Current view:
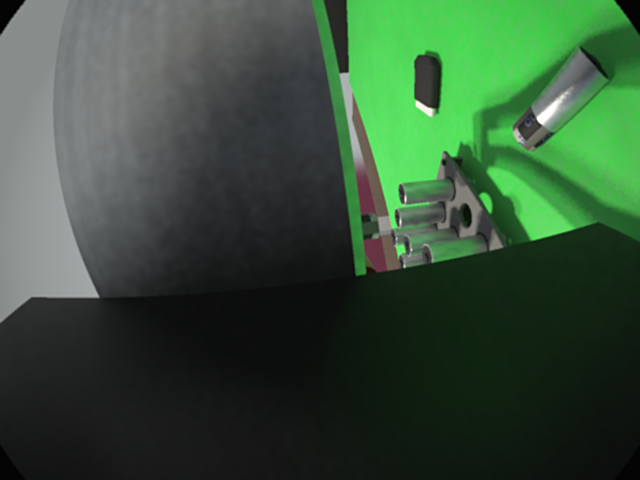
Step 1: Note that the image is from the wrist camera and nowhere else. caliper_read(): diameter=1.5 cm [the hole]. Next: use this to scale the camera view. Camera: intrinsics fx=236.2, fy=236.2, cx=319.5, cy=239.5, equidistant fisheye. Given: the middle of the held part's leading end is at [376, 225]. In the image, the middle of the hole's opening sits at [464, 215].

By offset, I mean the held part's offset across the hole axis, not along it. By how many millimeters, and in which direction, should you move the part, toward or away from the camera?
4 mm toward the camera
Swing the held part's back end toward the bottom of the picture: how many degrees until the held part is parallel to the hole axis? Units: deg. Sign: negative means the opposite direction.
0.0
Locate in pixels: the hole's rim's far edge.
[458, 216]
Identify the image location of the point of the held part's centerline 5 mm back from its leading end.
[368, 226]
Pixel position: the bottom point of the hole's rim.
[466, 227]
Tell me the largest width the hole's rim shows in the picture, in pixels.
25
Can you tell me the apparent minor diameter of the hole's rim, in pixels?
13
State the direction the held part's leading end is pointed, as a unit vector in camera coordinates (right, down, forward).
[0.99, -0.15, -0.06]
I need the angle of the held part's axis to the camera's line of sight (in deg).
79.3
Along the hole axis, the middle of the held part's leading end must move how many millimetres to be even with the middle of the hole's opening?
55 mm
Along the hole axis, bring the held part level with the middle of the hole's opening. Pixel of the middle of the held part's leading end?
[461, 213]
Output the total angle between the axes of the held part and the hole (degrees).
0.0
